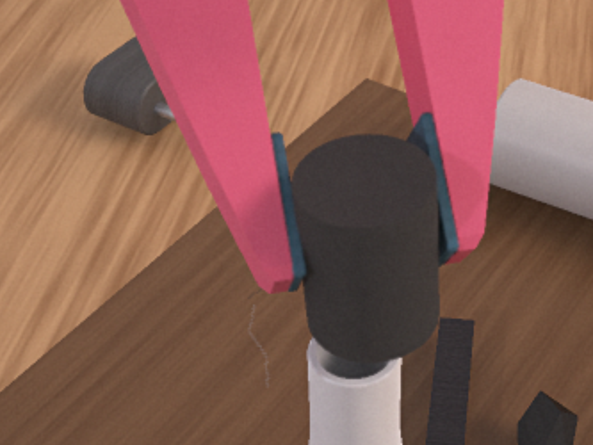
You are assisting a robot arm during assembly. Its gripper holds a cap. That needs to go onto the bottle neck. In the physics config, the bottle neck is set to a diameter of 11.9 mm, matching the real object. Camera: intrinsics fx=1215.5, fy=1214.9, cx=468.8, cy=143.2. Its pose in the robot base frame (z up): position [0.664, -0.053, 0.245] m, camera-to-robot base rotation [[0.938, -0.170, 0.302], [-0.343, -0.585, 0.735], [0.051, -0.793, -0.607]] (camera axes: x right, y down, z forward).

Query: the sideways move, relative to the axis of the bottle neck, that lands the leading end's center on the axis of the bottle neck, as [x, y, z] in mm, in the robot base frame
[-2.4, 0.4, 0.0]
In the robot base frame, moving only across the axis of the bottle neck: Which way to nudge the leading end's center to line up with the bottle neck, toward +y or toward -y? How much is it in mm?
0.4 mm +y
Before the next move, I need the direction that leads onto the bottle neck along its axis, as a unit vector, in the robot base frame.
[0.00, 0.00, -1.00]
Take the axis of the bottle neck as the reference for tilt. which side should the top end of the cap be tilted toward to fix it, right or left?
right
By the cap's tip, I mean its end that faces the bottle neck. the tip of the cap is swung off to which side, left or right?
right
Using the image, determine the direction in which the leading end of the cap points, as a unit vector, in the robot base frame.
[0.05, 0.00, -1.00]
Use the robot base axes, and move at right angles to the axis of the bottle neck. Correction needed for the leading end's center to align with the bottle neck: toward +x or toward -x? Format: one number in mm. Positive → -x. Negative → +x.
2.4
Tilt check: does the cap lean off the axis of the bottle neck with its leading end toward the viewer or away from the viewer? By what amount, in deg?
1° away
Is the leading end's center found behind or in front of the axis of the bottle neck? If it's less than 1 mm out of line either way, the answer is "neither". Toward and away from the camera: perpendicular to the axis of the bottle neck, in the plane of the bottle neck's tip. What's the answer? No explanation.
neither
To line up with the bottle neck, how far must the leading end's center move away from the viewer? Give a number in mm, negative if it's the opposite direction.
-0.3
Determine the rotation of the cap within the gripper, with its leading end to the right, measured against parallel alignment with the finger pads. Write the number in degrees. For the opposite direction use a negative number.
3
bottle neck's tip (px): [354, 350]
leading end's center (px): [373, 314]
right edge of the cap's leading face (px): [439, 310]
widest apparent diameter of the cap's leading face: 132 px
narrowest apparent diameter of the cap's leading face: 96 px
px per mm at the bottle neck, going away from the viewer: 5.8
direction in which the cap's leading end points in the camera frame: [0.00, 0.78, 0.62]
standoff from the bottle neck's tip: 6.1 mm
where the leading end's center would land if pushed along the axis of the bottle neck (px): [373, 347]
